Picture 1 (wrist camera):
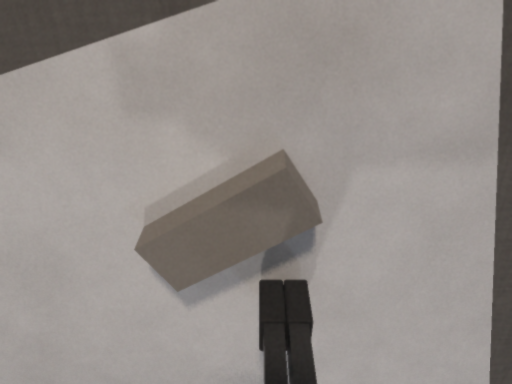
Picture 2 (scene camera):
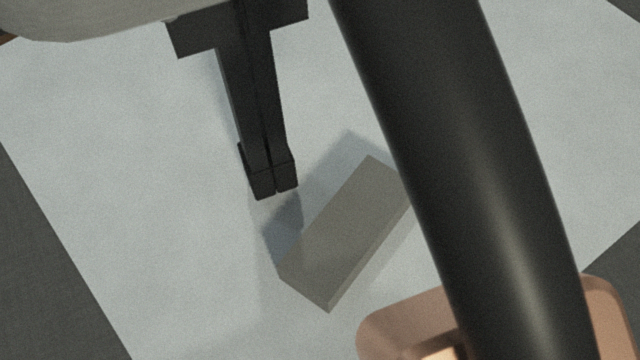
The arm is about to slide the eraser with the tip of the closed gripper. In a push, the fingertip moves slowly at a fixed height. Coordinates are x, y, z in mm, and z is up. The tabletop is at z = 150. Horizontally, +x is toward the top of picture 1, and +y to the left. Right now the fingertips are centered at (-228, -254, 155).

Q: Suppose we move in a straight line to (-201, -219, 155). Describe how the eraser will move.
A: It slides, and turns clockwise by about 40° (seen from above).
